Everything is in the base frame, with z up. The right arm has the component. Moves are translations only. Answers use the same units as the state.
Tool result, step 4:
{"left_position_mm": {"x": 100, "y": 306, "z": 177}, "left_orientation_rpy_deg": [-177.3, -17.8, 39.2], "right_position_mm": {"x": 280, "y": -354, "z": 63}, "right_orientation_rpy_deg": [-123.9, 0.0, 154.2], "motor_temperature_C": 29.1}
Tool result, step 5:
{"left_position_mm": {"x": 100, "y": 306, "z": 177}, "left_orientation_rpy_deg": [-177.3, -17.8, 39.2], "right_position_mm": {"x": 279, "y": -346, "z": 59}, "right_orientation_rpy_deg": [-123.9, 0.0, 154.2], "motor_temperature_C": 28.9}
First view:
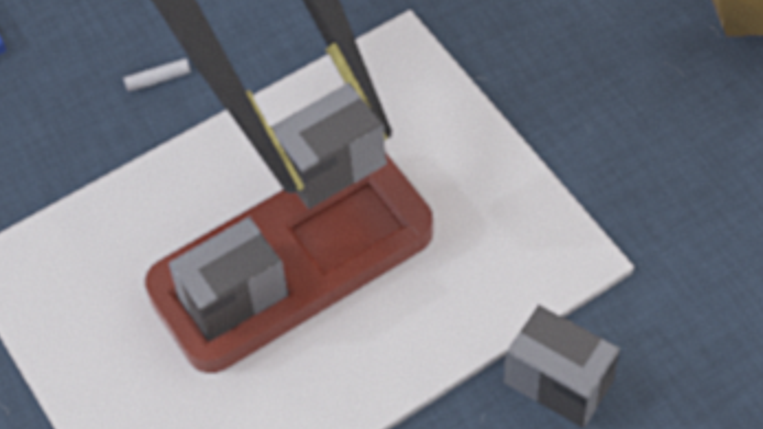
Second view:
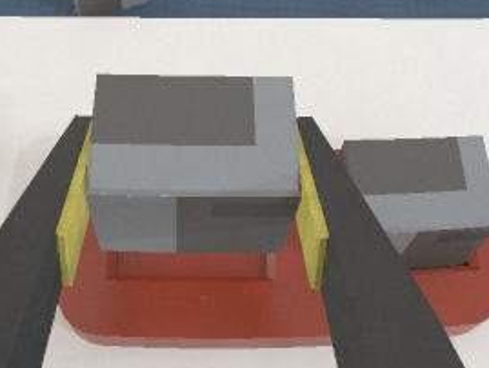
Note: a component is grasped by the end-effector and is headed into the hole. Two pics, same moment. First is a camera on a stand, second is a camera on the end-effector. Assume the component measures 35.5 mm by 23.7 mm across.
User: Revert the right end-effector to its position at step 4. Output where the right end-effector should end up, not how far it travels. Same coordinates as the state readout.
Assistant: {"x": 280, "y": -354, "z": 63}

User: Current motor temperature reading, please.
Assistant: 28.9 C
